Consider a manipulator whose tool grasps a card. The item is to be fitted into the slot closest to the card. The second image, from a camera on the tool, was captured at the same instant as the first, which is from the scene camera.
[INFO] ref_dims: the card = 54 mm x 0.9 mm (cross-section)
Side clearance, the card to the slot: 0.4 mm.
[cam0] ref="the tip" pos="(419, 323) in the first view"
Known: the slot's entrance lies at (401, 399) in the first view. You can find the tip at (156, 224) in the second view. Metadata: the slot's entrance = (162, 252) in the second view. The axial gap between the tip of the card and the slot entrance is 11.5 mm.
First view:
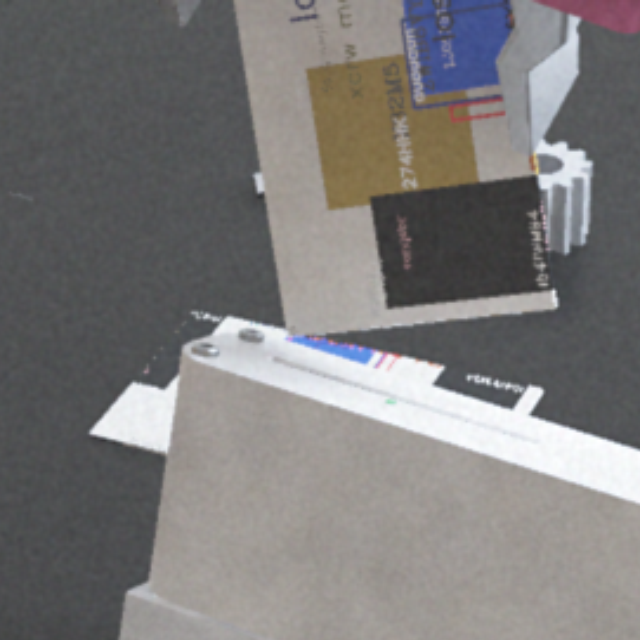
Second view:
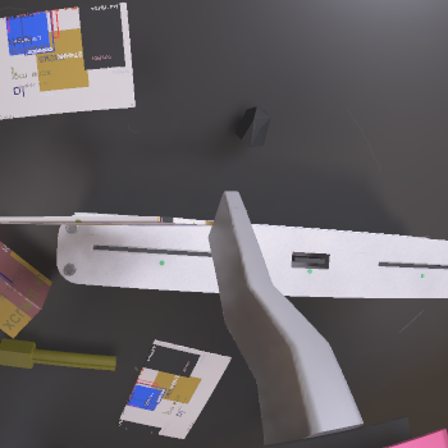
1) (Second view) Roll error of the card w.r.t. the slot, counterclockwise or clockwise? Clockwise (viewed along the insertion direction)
counterclockwise
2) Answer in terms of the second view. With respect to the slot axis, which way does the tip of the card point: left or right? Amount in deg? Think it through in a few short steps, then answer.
Tip at (156, 224)
50 mm back along its center line: (98, 222)
If it were straight, that would be at (168, 228)
The difference has a component of 70.7 px left
At about 4.02 px/mm, that's 70.7 / 4.02 = 17.6 mm
Its rear end leans asin(17.6 / 50) = 21° that way, so its tip points right
So: 21 degrees right
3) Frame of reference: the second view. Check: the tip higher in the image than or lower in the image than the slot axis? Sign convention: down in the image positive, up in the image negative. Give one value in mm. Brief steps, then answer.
Tip at (156, 224), slot at (162, 252)
Gap along the axis ≈ 11.5 mm
Pushed straight in, it lands at (154, 223)
Its miss has a component of 28.0 px up in the image
Scale that way ≈ 2.56 px/mm
Offset = 28.0 / 2.56 = 10.9 mm
So: -10.9
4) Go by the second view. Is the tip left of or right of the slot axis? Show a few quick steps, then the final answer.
Tip at (156, 224), slot at (162, 252)
Gap along the axis ≈ 11.5 mm
Pushed straight in, it lands at (154, 223)
Its miss has a component of 8.5 px left
Scale that way ≈ 2.54 px/mm
Offset = 8.5 / 2.54 = 3.3 mm
So: left
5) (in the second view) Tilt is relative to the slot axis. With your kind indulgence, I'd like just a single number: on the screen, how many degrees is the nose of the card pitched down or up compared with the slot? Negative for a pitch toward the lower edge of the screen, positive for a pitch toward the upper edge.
-2°
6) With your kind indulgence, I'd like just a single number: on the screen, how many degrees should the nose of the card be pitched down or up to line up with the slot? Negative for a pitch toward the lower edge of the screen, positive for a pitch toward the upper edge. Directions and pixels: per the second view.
+2°
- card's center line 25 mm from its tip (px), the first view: (399, 186)
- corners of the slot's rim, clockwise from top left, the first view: (271, 359), (276, 358), (535, 439), (531, 441)
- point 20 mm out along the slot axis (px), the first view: (420, 292)
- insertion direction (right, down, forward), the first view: [-0.17, 0.91, 0.38]
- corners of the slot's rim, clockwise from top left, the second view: (94, 245), (229, 253), (228, 258), (94, 249)
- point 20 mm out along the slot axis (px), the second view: (167, 256)
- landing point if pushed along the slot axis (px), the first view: (409, 382)
